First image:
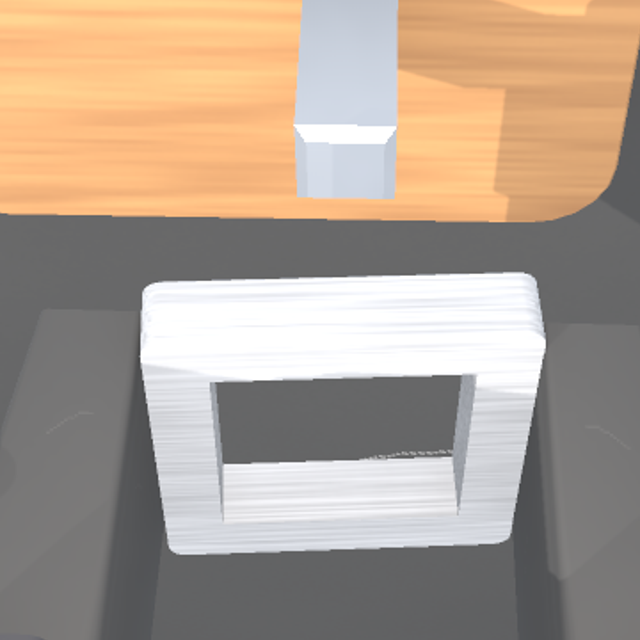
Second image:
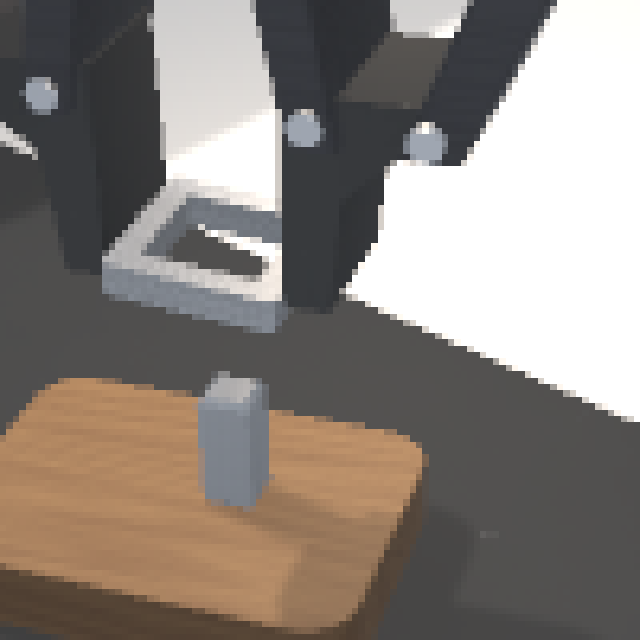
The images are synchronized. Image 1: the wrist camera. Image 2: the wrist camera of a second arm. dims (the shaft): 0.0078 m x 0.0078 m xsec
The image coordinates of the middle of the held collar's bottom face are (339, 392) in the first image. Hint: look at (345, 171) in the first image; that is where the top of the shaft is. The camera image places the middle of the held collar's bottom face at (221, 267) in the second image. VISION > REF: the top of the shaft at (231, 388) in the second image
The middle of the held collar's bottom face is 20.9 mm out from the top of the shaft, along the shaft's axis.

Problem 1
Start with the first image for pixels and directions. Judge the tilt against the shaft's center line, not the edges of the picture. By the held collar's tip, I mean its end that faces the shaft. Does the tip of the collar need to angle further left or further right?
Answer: Further right
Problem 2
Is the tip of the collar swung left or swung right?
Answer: It's swung left.
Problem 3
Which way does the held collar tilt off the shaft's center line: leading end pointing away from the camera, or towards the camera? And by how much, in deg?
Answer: Towards, 1°
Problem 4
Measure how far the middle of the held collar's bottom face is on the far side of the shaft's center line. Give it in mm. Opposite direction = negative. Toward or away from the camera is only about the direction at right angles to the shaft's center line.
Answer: 1
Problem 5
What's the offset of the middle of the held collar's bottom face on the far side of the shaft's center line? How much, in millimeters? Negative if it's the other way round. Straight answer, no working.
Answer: 1
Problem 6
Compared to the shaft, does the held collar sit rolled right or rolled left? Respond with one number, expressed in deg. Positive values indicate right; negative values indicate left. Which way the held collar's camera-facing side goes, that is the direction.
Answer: 1
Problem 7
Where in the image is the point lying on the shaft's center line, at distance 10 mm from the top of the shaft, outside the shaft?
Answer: (342, 267)
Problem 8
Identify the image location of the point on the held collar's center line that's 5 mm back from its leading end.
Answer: (342, 451)
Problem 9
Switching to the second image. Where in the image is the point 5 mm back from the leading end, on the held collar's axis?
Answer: (221, 236)
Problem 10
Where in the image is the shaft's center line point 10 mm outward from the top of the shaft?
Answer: (227, 330)
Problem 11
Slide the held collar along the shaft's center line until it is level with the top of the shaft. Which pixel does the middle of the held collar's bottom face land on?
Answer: (229, 391)
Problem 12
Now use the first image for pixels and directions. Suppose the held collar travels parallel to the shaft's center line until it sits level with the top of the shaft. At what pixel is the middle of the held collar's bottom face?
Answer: (346, 178)
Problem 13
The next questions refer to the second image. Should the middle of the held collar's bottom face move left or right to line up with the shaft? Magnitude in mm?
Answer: 0 mm
